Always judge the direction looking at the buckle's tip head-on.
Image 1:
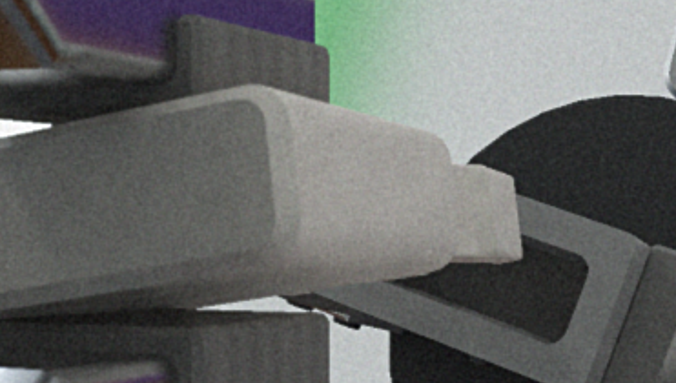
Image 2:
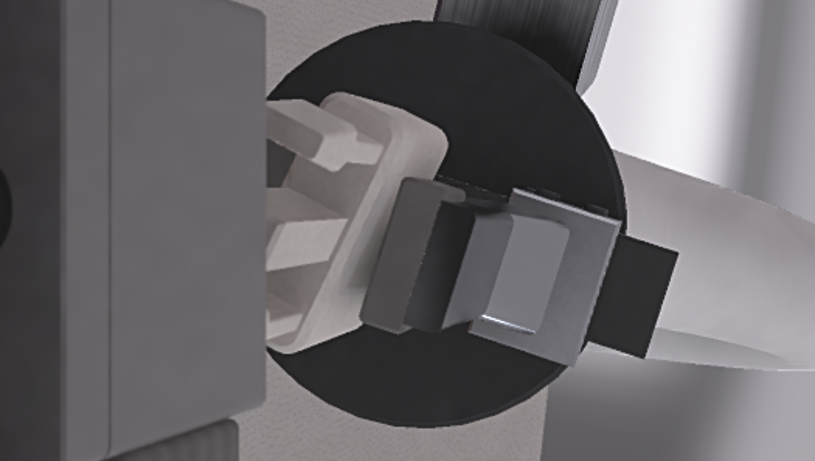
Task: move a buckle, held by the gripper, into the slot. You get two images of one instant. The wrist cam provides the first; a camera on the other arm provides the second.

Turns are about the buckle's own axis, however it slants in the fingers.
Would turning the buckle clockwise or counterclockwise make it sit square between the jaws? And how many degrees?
counterclockwise, 9 degrees
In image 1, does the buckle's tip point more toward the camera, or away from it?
away
